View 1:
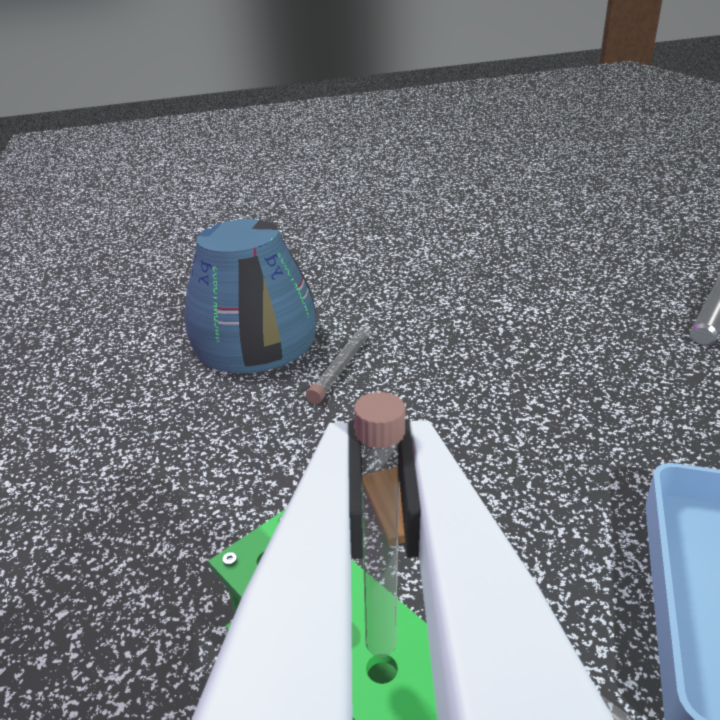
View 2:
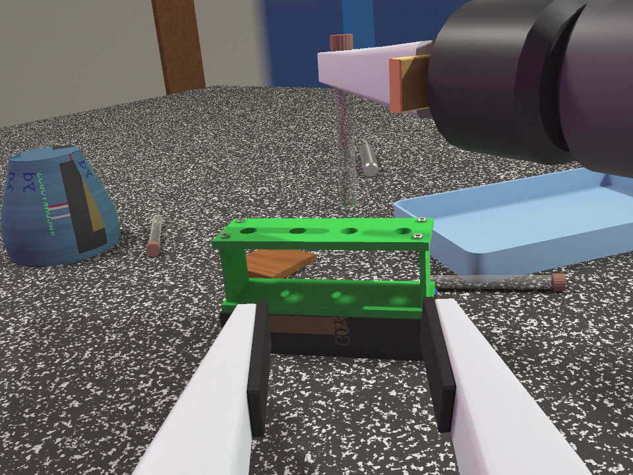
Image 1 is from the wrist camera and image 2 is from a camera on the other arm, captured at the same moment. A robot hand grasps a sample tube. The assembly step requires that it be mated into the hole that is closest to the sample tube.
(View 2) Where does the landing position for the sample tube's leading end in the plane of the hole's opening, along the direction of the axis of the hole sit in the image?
(350, 231)
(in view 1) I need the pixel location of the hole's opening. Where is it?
(381, 668)
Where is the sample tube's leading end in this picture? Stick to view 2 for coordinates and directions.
(348, 206)
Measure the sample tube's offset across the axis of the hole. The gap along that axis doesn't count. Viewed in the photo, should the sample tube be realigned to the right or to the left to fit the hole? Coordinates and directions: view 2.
Left
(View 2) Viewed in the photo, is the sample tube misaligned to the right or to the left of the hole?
Right
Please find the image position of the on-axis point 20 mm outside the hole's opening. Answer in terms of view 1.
(379, 626)
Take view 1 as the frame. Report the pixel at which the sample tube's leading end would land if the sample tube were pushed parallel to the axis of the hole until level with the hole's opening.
(382, 671)
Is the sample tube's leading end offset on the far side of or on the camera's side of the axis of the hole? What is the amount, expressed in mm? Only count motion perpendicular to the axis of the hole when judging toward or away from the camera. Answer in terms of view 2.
Camera's side, 0.8 mm
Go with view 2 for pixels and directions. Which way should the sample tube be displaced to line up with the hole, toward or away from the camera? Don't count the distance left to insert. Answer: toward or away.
away
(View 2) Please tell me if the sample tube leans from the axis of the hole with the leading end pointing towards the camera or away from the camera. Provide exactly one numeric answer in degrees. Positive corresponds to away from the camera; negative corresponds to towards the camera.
-1.2
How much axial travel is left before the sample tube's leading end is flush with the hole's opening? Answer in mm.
13.3 mm
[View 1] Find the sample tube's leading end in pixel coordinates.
(380, 644)
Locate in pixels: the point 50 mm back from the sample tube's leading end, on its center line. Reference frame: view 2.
(344, 106)
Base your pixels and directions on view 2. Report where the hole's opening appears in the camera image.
(349, 230)
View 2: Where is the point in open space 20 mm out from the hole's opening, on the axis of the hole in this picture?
(346, 193)
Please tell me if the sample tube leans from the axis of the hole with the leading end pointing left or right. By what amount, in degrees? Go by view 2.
Left, 1.3°
